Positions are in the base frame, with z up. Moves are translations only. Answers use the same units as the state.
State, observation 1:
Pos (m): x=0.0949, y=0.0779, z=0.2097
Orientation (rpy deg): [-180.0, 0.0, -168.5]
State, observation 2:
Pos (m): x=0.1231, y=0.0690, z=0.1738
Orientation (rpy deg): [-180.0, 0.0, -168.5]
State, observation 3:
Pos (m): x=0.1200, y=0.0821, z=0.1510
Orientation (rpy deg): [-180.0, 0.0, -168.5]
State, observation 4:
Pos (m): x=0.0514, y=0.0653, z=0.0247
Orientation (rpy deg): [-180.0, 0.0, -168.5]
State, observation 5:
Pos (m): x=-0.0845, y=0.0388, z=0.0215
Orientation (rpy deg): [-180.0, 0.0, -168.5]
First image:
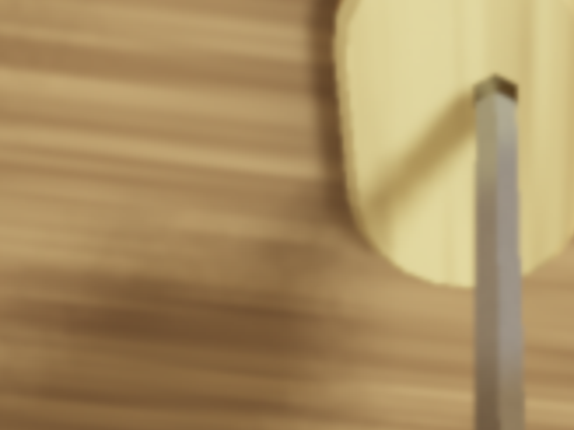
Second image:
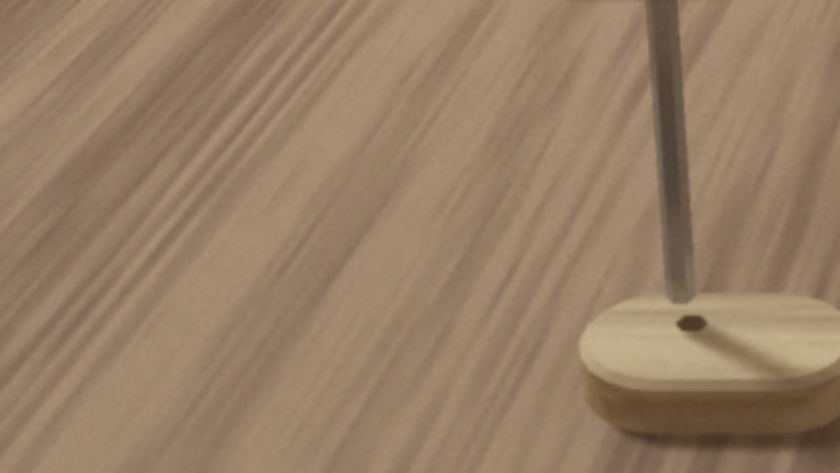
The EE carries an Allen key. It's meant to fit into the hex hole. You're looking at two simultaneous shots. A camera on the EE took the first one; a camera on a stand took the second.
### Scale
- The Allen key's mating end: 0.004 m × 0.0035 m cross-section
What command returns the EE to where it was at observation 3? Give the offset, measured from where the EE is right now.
x=0.2045, y=0.0433, z=0.1295

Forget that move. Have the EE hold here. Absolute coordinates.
x=-0.0845, y=0.0388, z=0.0215
